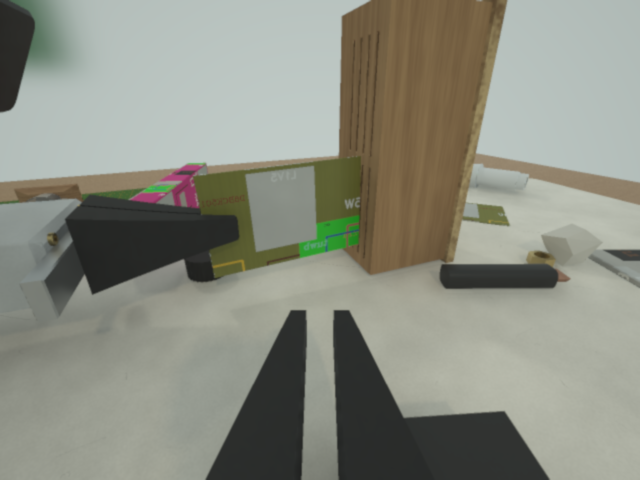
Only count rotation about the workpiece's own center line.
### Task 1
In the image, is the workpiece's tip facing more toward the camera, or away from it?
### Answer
away
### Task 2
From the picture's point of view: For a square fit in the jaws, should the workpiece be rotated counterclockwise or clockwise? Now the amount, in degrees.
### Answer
0°
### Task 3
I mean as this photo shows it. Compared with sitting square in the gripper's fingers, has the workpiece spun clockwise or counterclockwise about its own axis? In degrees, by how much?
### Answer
0°
